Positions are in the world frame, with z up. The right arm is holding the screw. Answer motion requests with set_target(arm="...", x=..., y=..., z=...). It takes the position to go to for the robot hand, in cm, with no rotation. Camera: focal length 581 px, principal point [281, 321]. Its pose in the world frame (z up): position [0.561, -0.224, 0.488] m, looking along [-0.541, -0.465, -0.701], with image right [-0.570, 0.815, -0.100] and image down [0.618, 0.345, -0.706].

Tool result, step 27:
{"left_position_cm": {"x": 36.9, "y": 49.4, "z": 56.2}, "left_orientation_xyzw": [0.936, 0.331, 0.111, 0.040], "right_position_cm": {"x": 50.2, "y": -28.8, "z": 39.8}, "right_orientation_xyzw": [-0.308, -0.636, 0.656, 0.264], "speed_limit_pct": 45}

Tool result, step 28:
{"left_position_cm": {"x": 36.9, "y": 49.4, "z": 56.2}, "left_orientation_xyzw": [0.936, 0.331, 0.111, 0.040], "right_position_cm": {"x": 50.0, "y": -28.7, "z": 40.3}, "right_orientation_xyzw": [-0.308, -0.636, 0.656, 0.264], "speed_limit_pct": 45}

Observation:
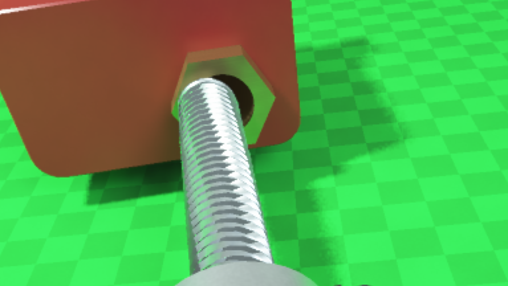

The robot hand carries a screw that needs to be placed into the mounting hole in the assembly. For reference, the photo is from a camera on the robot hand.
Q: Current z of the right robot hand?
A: 40.3
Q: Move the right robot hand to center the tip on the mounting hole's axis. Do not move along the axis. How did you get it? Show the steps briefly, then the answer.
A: Now at {"x": 50.0, "y": -28.7, "z": 40.3}
Move by {"x": -0.3, "y": 0.4, "z": -0.1}
x: 50.0 - 0.3 = 49.7
y: -28.7 + 0.4 = -28.3
z: 40.3 - 0.1 = 40.2
Final answer: set_target(arm="right", x=49.7, y=-28.3, z=40.2)
